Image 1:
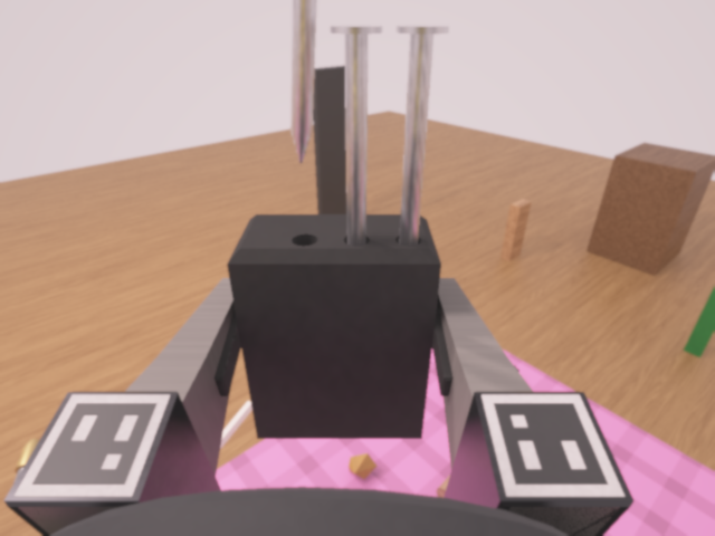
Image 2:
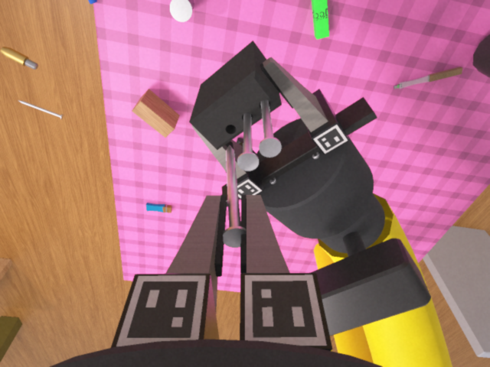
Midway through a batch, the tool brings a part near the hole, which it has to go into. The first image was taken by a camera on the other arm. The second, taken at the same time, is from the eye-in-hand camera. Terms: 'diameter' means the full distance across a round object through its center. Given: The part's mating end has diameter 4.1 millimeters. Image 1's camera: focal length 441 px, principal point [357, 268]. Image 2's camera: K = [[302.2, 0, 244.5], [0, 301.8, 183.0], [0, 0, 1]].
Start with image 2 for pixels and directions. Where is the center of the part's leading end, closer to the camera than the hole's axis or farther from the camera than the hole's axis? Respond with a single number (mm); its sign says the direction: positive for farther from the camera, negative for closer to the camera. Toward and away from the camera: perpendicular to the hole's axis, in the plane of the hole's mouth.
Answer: -0.3
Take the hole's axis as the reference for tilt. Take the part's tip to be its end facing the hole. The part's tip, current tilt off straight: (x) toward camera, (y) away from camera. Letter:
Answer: y
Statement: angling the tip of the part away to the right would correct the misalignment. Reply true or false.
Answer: true
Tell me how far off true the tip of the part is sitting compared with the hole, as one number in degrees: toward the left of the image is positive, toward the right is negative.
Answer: 4°
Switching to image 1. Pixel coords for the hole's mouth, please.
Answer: [304, 239]
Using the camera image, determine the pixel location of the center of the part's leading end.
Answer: [300, 162]
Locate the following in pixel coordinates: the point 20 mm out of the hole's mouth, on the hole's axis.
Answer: [298, 148]
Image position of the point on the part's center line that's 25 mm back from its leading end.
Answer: [304, 18]
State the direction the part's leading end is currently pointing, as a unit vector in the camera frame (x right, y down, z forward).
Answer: [-0.09, 0.86, 0.51]
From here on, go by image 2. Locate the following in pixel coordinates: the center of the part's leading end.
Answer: [229, 145]
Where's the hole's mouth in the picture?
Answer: [230, 129]
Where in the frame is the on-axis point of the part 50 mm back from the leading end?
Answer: [234, 213]
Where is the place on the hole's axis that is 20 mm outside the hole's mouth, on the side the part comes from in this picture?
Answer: [229, 149]
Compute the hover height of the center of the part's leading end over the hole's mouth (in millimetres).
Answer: 17.0 mm
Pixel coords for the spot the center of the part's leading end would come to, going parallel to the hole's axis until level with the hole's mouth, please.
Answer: [230, 128]
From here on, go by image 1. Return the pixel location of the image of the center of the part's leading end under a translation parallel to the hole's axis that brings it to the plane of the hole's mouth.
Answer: [305, 239]
